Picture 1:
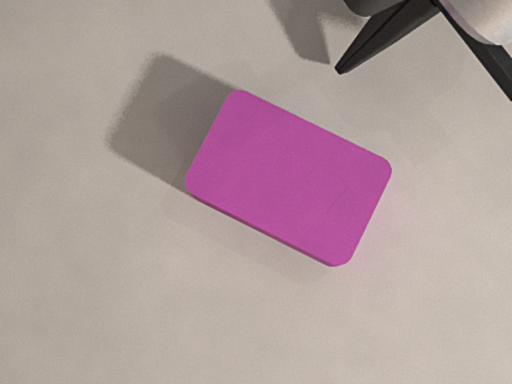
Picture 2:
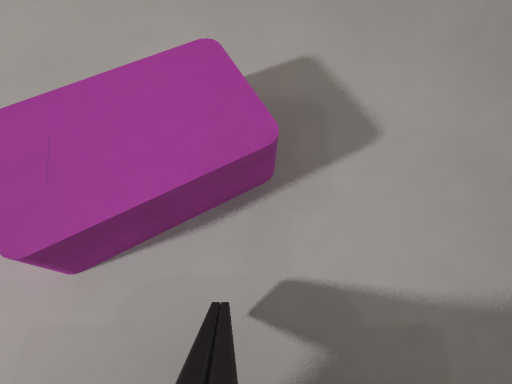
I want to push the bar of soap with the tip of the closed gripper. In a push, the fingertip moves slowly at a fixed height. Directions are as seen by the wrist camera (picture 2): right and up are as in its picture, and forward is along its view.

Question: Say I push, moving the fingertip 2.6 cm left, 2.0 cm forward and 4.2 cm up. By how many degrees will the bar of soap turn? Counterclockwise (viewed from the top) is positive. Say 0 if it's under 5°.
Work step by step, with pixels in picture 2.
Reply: The push goes from [221, 312] to [155, 172].
In picture 2, it goes mostly up.
The center of mass is at [142, 148]. Projected to the push's height, it's at [146, 155].
The push's line passes through the center of mass.
Pushing up, through the center of mass, slides it with almost no turn.
Answer: 0
